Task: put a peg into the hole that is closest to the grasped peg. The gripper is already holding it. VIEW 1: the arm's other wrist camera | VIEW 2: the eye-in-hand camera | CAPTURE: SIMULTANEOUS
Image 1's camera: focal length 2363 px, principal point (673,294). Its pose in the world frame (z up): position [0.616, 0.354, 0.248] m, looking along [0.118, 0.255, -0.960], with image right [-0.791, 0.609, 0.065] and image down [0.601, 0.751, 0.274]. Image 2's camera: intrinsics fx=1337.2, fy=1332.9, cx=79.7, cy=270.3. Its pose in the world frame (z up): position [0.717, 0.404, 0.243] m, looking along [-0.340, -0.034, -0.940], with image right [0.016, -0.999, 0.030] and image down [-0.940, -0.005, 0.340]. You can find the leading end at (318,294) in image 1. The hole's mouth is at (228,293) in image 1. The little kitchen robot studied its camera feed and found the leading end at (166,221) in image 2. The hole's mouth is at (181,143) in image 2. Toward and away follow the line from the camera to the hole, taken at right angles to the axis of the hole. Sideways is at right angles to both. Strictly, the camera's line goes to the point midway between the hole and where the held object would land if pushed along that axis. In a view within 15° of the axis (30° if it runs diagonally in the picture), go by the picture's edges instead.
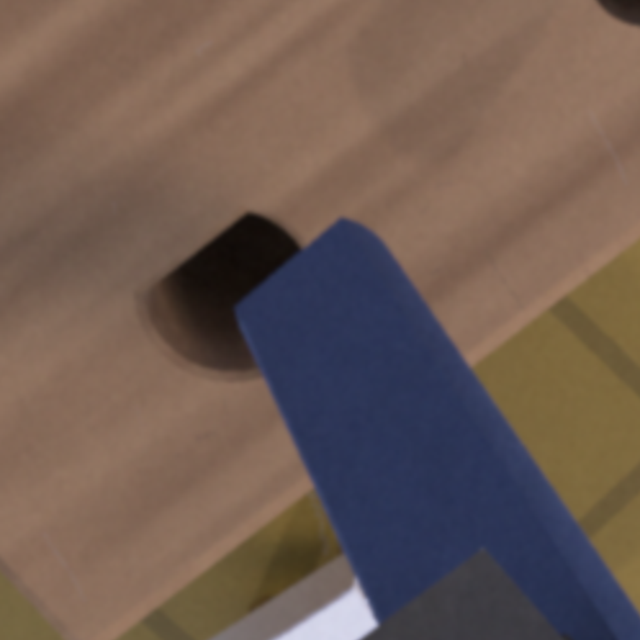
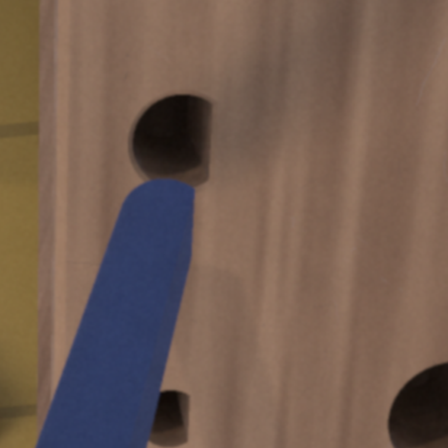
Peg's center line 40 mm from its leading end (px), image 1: (432,494)
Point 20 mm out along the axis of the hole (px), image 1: (198,364)
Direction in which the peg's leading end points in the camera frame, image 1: [-0.32, -0.32, 0.89]
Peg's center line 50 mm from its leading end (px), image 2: (107,428)
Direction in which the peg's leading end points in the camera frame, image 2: [0.18, -0.48, 0.86]
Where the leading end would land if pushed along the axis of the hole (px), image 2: (159,199)
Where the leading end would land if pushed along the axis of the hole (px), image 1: (329,258)

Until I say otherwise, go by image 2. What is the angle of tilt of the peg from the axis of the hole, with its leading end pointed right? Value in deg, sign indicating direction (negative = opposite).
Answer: 15

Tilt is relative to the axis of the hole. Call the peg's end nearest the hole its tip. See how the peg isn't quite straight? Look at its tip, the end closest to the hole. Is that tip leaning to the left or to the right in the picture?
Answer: Right

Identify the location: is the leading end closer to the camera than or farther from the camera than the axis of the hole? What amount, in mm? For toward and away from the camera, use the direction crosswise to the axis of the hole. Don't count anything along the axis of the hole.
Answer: Farther, 6.9 mm

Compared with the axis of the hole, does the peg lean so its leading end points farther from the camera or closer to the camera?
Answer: Closer
